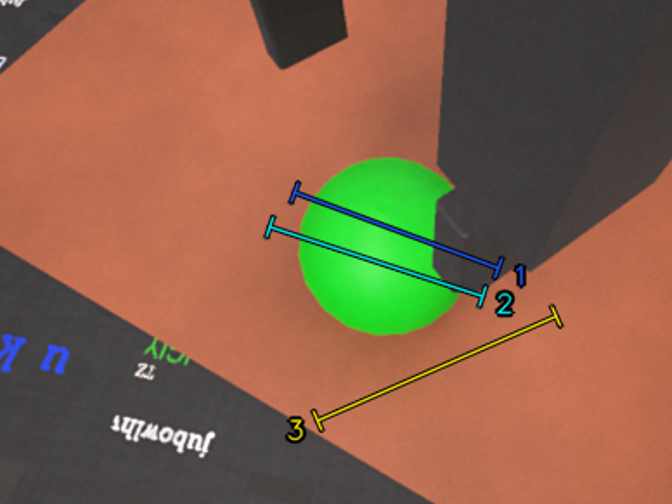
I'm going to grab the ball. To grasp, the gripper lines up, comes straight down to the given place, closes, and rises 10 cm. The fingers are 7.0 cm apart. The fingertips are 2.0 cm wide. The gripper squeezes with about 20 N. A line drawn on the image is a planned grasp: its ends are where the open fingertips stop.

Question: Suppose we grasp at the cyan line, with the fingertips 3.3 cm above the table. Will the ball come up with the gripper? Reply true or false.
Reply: true
